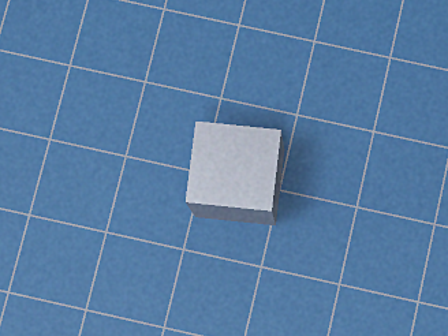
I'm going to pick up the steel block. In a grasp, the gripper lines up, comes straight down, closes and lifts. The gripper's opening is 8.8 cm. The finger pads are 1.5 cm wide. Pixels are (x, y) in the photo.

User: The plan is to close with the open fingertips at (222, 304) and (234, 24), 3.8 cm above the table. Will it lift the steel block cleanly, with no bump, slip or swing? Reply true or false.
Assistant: false
